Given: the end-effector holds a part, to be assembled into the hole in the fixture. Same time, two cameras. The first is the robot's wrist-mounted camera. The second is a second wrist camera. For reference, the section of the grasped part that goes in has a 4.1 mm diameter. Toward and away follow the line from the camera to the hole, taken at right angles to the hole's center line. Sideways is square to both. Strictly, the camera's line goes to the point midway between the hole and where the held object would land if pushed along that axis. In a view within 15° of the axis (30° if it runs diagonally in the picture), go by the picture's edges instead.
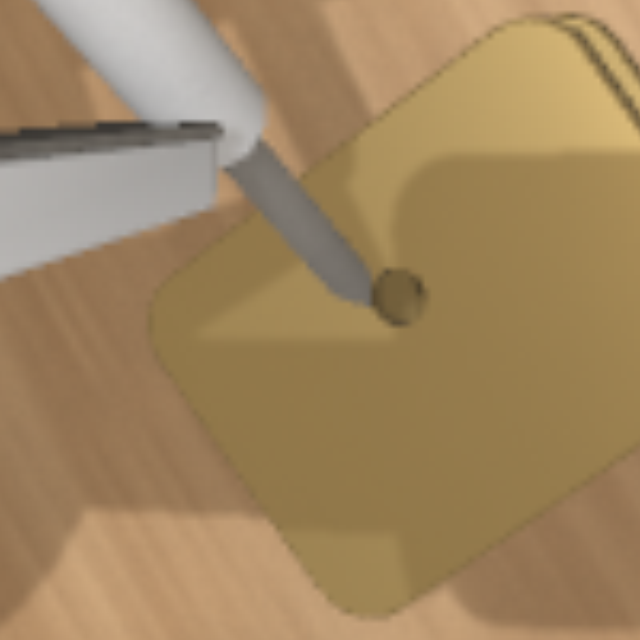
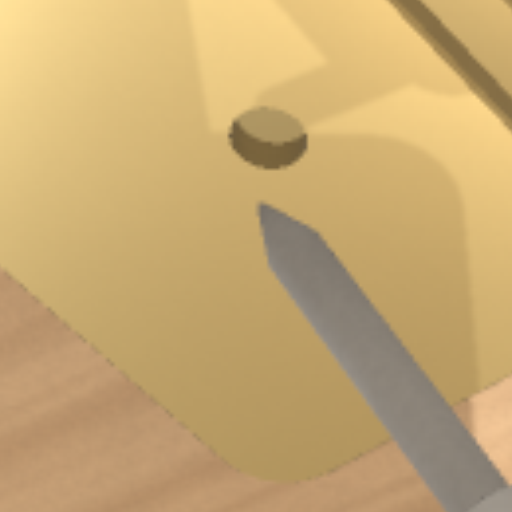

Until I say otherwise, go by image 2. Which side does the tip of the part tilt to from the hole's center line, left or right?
left

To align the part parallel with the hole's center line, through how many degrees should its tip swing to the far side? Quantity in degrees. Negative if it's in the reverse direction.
-10

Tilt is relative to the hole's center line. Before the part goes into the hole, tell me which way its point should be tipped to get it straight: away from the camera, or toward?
Toward

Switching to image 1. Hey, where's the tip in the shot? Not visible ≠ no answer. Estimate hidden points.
[369, 303]

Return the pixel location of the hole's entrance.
[398, 296]

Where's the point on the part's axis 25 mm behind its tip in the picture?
[275, 192]

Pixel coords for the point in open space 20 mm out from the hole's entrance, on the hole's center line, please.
[330, 327]

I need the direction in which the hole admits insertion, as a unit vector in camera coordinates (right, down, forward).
[0.18, -0.05, 0.98]

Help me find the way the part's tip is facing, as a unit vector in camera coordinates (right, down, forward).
[0.20, 0.45, 0.87]

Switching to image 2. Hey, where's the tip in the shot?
[261, 205]

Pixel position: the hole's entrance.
[268, 138]

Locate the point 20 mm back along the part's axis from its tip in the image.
[379, 365]

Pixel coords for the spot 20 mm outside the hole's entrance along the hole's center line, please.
[232, 321]

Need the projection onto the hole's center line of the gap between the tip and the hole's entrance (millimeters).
8

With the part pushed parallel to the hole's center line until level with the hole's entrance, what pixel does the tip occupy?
[274, 135]

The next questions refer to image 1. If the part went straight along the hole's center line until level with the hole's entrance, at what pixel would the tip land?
[395, 292]

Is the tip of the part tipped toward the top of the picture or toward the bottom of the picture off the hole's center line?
down

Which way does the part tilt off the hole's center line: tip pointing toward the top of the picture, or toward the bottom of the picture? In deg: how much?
28 deg down
